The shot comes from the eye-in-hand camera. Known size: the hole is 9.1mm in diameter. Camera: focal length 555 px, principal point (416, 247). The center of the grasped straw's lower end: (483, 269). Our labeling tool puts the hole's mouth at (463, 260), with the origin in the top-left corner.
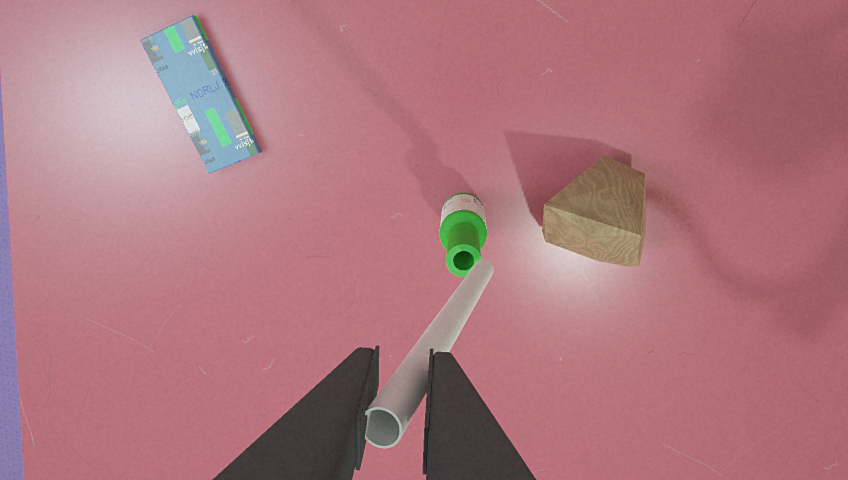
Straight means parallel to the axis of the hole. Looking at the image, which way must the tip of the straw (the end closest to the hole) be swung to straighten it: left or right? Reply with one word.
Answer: left
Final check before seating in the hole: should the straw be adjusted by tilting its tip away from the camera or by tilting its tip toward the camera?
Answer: It should be adjusted by tilting its tip 9.6° toward the camera.
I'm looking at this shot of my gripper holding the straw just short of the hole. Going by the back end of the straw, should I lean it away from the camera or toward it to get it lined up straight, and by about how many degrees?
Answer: Away from the camera, 9.6°
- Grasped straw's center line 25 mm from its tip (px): (473, 284)
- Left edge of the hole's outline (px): (453, 261)
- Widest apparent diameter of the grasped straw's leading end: 20 px
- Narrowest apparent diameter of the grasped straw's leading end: 19 px
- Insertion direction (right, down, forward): [0.07, -0.34, 0.94]
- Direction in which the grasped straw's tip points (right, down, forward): [0.26, -0.19, 0.95]
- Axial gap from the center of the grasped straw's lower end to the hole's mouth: 10.3 mm
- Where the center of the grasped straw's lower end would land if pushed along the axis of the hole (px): (482, 260)
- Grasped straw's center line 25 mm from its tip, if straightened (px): (486, 295)
